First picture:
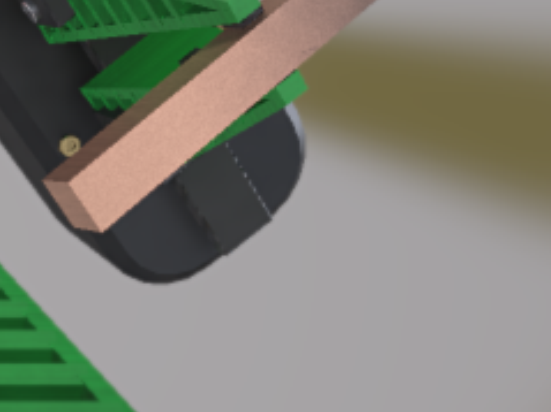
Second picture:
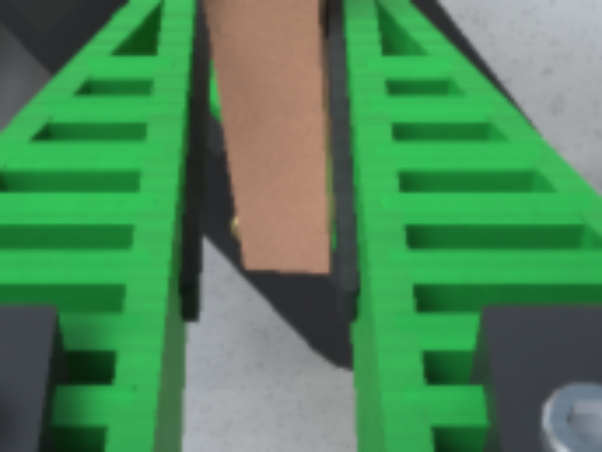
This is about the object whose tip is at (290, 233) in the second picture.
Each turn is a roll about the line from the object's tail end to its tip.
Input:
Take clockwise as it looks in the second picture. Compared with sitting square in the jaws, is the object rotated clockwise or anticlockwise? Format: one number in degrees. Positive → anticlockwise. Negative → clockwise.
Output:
-5.0
